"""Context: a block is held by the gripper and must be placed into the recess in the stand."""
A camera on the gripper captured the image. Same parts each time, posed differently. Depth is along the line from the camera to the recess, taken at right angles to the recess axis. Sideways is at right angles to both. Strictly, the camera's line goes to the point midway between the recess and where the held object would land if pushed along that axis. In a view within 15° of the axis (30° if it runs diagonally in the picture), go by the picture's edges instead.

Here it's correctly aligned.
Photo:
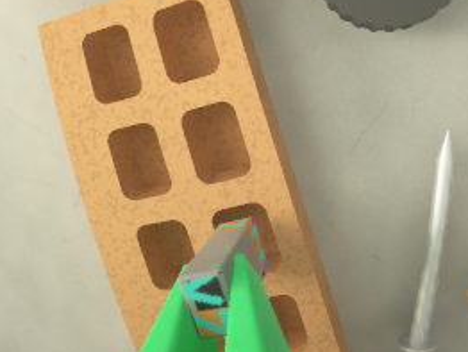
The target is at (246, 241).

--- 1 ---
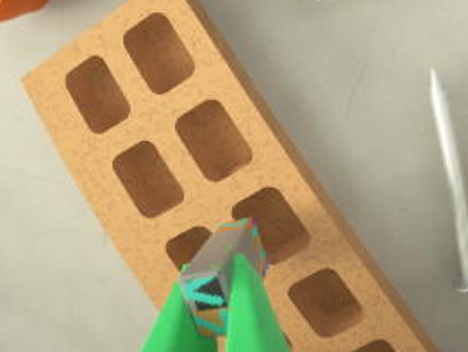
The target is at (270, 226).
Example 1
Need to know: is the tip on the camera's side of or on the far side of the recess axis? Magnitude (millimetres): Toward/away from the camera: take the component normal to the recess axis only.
Far side, 6.0 mm
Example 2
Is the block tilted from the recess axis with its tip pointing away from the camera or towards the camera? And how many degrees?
0°
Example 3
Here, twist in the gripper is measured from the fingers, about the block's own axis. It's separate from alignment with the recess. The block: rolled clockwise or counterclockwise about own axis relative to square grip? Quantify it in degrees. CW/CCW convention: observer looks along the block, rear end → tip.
0°
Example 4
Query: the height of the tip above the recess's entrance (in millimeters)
6.1 mm

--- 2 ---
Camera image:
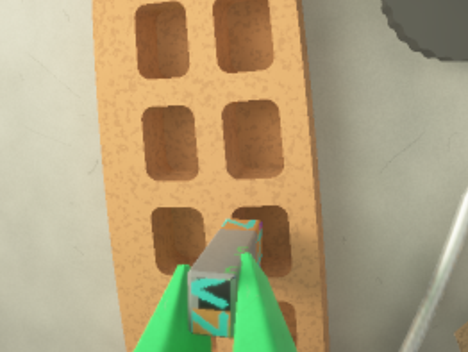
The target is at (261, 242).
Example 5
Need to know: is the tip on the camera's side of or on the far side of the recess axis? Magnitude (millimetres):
Far side, 2.1 mm
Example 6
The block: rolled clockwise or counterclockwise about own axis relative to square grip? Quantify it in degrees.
Clockwise, 17°
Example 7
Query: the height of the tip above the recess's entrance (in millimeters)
2.5 mm

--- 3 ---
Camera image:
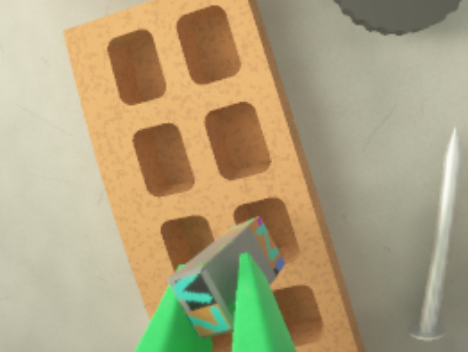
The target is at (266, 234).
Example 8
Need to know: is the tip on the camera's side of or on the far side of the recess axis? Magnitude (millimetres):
Camera's side, 0.8 mm
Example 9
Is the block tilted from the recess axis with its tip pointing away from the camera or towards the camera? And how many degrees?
Towards, 3°
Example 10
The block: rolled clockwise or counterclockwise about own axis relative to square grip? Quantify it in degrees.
Counterclockwise, 11°
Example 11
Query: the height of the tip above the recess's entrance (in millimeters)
12.7 mm

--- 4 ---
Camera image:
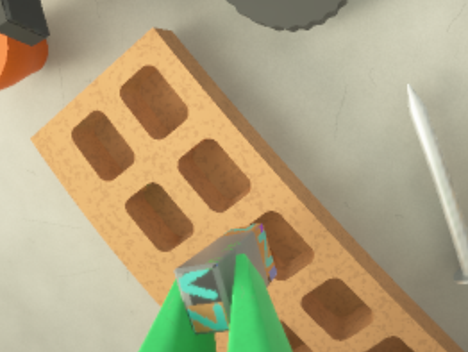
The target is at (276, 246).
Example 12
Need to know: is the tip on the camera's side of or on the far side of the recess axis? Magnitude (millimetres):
Camera's side, 3.7 mm
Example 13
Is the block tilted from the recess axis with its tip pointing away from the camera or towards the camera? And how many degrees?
Away, 2°
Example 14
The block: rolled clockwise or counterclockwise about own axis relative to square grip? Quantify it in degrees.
0°
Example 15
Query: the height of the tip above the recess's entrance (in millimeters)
18.6 mm

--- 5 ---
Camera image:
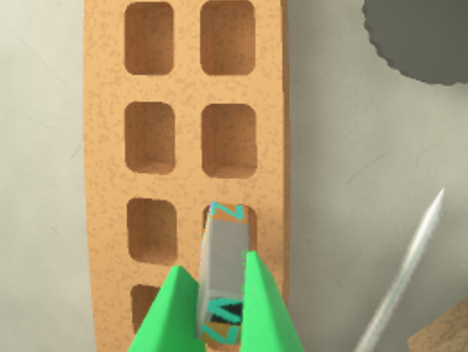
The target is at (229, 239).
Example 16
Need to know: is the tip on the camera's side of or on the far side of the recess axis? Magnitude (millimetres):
Camera's side, 6.3 mm
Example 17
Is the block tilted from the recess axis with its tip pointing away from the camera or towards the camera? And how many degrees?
Towards, 6°
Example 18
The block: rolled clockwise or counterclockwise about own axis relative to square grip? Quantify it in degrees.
Clockwise, 31°
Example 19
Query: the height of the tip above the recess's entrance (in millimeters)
8.5 mm

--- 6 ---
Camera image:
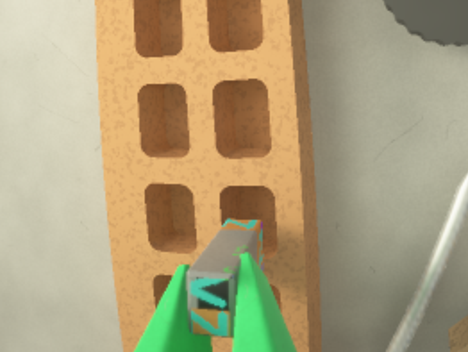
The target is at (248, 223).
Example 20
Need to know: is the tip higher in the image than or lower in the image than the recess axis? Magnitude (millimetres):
Lower, 5.7 mm
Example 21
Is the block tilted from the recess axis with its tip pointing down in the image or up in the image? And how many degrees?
0°
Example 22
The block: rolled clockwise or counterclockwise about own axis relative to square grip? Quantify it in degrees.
Clockwise, 16°
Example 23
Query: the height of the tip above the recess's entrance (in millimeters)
3.1 mm

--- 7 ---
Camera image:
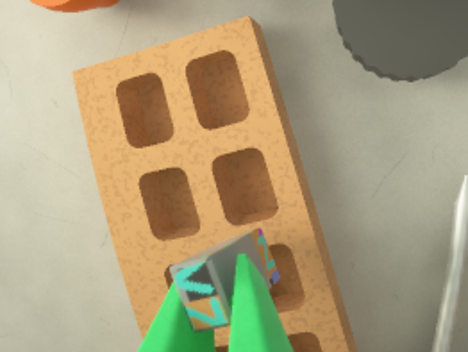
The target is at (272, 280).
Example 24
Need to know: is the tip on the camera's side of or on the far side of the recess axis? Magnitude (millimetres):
Camera's side, 7.3 mm
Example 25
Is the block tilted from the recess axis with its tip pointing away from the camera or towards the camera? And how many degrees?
0°
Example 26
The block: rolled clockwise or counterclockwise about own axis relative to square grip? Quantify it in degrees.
Counterclockwise, 6°
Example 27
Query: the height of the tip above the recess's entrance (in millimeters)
8.8 mm
